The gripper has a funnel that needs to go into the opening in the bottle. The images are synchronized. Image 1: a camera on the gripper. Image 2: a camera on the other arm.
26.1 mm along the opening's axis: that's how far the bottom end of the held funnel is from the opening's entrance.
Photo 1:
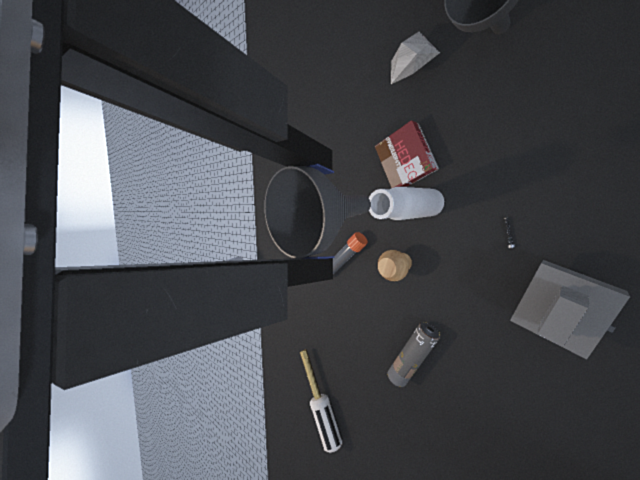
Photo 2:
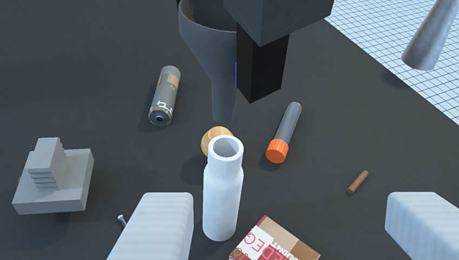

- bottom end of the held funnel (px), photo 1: [363, 204]
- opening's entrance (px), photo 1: [380, 204]
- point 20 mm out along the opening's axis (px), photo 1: [364, 204]
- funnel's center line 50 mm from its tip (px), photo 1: [305, 211]
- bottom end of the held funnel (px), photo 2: [222, 116]
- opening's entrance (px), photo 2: [225, 147]
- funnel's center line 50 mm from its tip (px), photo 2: [229, 28]
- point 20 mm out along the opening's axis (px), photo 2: [228, 122]
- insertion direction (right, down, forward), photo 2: [-0.06, 0.70, 0.71]
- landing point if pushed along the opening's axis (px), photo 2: [220, 149]
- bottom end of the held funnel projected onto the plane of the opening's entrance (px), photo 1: [384, 203]

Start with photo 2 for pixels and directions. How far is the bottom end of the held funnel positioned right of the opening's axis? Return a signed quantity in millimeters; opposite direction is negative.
-3.1

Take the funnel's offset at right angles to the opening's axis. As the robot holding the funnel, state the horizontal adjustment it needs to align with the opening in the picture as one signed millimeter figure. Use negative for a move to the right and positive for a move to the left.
-3.1 mm

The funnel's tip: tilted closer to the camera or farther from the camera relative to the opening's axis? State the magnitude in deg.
closer, 4°

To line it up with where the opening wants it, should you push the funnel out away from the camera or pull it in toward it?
Push out

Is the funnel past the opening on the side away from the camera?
No

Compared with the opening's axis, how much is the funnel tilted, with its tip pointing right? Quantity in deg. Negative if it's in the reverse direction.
0

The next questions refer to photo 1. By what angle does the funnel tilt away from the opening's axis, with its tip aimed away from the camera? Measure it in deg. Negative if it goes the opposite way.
-2
